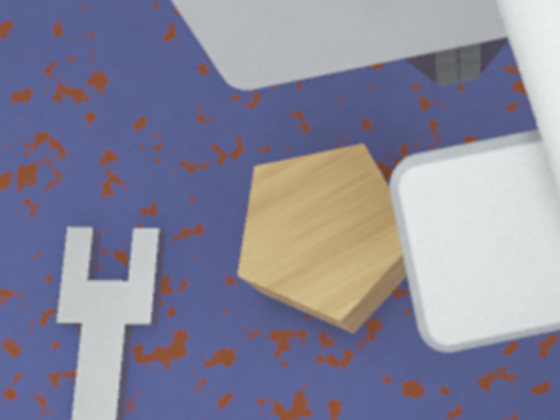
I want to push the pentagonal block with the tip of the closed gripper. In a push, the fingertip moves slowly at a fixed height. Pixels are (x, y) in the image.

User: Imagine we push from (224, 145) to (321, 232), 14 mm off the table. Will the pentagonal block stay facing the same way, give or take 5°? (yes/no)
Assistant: yes
